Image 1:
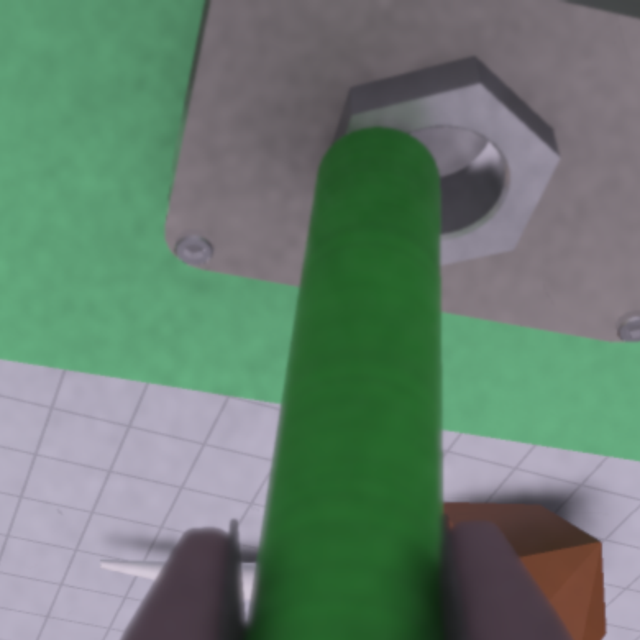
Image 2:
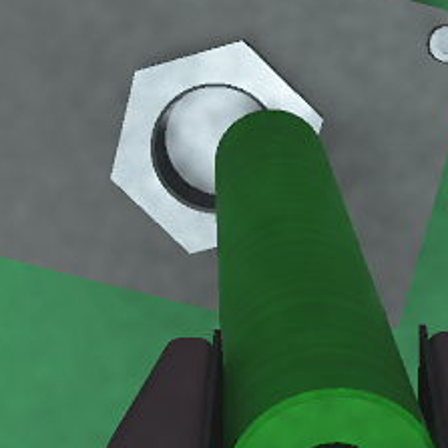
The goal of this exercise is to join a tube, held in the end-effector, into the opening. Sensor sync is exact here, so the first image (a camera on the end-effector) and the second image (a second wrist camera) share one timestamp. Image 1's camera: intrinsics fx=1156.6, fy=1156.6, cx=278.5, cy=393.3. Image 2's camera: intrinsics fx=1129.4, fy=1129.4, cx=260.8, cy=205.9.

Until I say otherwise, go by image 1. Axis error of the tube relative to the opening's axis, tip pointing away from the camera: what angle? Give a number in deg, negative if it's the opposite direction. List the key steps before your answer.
If it were straight, the tube would be seen about 38° from end-on
It's seen about 29° from end-on
Its rear end leans 38 - 29 = 9° nearer to the camera, so its tip points further from the camera
Answer: 9
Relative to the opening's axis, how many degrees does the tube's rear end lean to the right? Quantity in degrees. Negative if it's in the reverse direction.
-4
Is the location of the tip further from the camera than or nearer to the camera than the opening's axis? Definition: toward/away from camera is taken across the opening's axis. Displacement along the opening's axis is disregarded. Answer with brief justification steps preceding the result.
Tip at (377, 183), opening at (437, 186)
Gap along the axis ≈ 1.8 mm
Pushed straight in, it lands at (377, 175)
Its miss has a component of 17.8 px nearer to the camera
Scale that way ≈ 5.19 px/mm
Offset = 17.8 / 5.19 = 3.4 mm
Answer: Nearer
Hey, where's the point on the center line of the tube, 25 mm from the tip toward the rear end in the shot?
(371, 275)
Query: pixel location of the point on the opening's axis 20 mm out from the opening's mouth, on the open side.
(448, 274)
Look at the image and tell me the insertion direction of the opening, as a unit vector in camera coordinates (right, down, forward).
[0.01, -0.75, 0.66]
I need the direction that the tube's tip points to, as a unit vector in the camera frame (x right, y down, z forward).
[0.10, -0.64, 0.76]
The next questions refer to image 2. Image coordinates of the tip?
(270, 163)
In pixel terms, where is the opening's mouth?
(215, 149)
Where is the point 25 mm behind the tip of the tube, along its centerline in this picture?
(279, 211)
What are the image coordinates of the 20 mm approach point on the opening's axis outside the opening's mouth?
(205, 165)
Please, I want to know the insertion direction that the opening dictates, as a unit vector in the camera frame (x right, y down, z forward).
[0.04, -0.17, 0.98]
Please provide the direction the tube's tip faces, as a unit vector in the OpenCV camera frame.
[-0.05, -0.32, 0.95]
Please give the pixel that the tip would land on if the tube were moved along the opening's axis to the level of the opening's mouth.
(270, 161)
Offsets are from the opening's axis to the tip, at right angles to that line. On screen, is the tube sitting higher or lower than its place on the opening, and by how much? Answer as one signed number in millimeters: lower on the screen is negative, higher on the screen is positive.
-2.1 mm
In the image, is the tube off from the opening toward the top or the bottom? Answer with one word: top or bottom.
bottom
